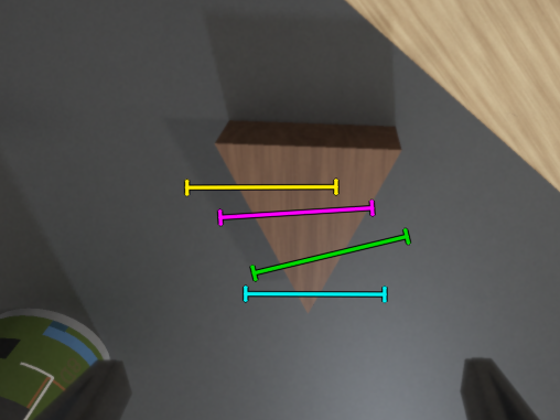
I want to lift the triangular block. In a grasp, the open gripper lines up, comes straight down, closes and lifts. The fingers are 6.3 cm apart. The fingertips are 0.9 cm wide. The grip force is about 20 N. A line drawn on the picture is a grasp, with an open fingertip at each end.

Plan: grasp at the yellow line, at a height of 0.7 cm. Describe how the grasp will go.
A finger hits the triangular block on the way in.
